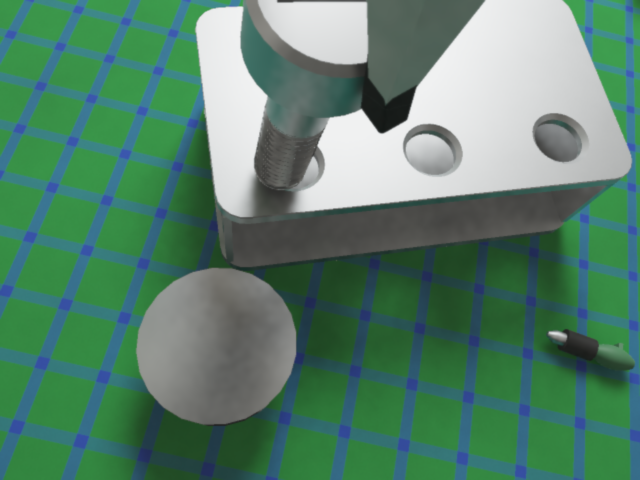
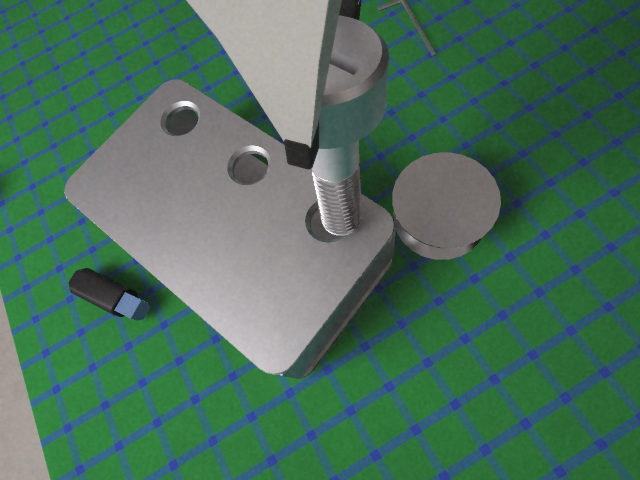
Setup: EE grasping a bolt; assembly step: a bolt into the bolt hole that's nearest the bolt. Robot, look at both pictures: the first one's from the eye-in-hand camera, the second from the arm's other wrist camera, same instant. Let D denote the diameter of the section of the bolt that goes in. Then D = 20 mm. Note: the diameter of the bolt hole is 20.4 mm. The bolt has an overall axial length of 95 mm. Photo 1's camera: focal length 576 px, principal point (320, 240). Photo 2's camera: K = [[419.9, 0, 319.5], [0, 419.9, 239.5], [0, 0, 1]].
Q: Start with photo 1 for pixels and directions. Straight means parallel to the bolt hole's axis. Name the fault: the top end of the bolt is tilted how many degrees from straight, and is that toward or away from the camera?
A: 6.2 degrees toward the camera
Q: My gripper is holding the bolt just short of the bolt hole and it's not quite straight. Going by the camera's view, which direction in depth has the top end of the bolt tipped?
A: Toward the camera
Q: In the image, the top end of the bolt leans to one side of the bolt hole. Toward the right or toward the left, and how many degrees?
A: Toward the right, 4.8°
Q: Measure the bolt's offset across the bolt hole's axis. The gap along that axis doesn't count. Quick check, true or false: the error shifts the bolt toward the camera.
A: True
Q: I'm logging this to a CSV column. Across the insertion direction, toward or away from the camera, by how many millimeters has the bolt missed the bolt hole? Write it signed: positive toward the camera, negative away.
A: 4
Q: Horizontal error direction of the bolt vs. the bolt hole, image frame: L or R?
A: L
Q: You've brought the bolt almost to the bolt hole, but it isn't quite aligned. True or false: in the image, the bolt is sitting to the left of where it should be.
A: True
